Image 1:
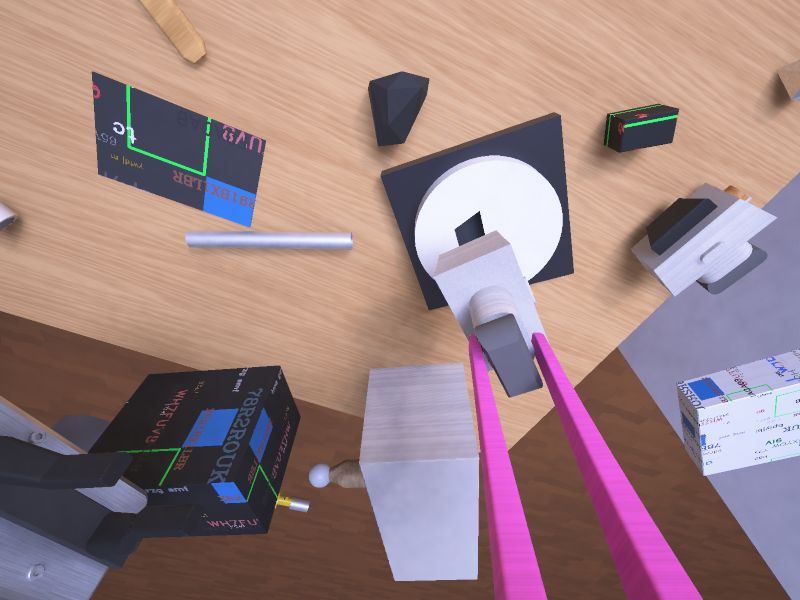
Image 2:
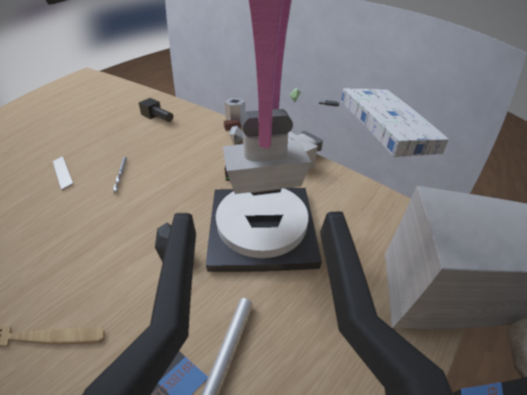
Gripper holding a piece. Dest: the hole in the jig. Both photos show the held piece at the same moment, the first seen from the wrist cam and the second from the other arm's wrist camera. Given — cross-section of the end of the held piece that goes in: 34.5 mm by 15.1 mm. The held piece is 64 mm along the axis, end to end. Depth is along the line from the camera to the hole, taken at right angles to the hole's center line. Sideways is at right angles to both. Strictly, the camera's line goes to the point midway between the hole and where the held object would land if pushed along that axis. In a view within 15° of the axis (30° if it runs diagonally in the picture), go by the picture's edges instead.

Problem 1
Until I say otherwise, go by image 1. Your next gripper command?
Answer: Twist the piece 9° clockwise, as seen from its rear end. Then push it straight in.
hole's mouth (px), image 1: (472, 242)
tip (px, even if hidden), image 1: (483, 275)
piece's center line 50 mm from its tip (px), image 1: (505, 344)
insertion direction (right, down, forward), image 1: [0.02, -0.57, 0.82]
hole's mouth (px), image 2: (264, 221)
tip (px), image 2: (264, 188)
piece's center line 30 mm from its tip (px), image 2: (265, 156)
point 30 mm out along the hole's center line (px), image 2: (265, 195)
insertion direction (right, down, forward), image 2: [-0.01, 0.75, 0.66]
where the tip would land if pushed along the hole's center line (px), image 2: (264, 221)
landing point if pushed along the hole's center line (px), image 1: (472, 242)

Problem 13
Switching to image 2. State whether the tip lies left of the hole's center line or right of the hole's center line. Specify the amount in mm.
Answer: left, 0.1 mm
